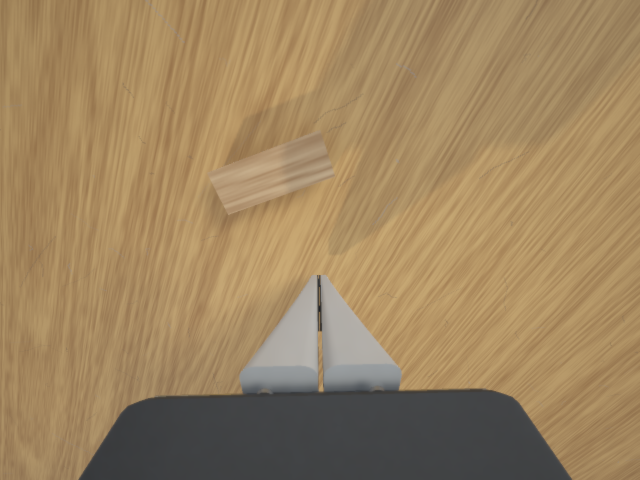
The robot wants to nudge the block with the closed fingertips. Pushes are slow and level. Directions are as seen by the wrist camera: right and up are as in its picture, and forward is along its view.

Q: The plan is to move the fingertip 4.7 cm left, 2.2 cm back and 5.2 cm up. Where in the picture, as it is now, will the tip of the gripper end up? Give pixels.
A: (224, 183)

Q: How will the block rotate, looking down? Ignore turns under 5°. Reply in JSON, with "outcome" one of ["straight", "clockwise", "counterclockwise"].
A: {"outcome": "clockwise"}

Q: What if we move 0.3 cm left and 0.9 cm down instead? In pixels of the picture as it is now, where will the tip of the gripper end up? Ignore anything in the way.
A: (313, 297)

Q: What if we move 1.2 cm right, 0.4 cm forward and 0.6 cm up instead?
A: (339, 270)

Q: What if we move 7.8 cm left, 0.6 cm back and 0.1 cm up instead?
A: (180, 281)

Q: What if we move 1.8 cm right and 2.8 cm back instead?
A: (356, 291)
